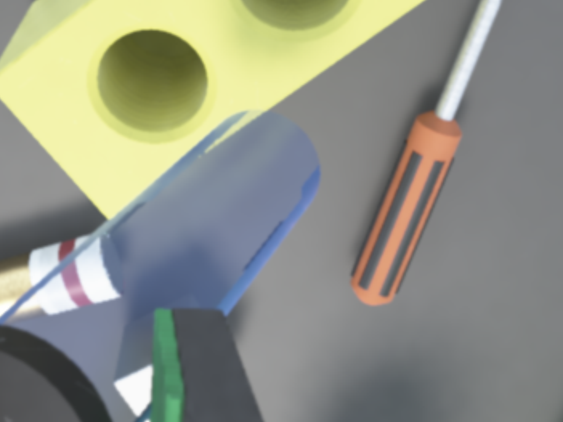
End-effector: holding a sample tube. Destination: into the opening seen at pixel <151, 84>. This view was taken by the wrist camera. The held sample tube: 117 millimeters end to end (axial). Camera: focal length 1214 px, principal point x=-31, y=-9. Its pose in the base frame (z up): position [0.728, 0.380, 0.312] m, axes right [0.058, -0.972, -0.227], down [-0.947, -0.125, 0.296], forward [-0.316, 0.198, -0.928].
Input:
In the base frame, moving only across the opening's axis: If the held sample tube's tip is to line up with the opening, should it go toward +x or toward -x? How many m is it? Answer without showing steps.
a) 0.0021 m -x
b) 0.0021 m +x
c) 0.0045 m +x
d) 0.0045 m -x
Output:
c

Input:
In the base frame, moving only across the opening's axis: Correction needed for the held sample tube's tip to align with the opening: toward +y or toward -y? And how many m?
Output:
+y, 0.0248 m
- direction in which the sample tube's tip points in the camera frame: [0.48, -0.18, 0.86]
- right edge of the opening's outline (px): x=207, y=91
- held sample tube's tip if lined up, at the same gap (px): x=141, y=126
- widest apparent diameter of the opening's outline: 113 px
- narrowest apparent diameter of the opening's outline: 103 px
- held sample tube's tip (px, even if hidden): x=262, y=164

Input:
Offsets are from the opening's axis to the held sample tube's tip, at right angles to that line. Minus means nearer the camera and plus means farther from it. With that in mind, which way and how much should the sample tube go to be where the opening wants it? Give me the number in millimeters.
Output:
-4.7 mm

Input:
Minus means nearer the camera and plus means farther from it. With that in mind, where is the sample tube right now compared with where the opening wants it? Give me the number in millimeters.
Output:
+4.7 mm

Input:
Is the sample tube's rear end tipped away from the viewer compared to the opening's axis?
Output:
no

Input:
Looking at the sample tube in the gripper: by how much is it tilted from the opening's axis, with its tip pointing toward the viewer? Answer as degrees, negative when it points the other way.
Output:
-5

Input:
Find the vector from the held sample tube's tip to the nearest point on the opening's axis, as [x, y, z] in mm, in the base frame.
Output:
[4.5, 24.8, 0.0]
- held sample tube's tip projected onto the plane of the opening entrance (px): x=262, y=119
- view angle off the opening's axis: 22 deg

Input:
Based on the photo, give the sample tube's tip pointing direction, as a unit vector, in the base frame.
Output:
[-0.08, -0.28, -0.96]
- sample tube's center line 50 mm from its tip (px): x=178, y=254

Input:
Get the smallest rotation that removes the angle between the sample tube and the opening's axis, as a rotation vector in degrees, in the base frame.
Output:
[16, -4, 0]
